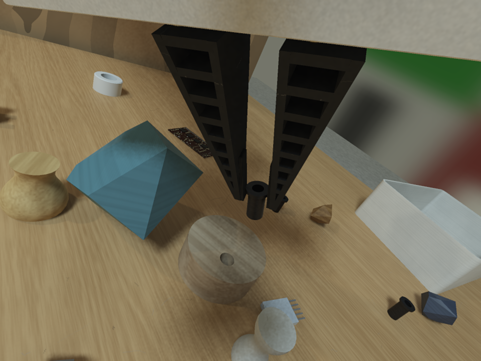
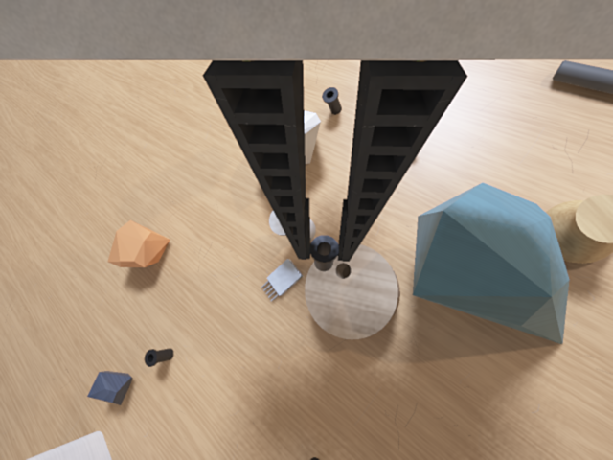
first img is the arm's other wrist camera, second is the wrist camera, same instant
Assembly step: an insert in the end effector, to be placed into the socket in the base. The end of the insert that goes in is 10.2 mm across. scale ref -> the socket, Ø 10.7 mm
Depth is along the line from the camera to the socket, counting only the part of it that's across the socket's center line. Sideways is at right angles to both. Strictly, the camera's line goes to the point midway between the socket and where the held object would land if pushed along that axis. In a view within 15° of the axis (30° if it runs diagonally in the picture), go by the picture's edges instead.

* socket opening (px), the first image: (227,259)
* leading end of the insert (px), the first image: (254,213)
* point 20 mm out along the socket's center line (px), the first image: (238,240)
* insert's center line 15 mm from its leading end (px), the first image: (257,195)
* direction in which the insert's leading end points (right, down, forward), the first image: [-0.06, 0.79, 0.61]
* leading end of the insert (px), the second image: (323,262)
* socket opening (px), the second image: (343,270)
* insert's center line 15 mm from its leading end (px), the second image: (324,252)
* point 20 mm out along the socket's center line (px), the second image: (335,267)
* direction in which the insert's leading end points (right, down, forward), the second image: [0.04, 0.42, 0.91]
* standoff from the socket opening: 44.6 mm
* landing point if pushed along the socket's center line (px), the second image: (343,270)
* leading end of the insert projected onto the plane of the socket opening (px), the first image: (227,259)

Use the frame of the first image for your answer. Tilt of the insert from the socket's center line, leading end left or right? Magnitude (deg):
17 deg right

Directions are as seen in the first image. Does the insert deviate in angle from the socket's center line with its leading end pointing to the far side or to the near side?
far side

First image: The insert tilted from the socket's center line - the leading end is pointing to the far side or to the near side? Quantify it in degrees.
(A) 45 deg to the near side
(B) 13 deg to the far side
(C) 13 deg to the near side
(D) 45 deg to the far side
B

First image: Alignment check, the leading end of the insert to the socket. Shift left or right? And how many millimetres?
0.1 mm right
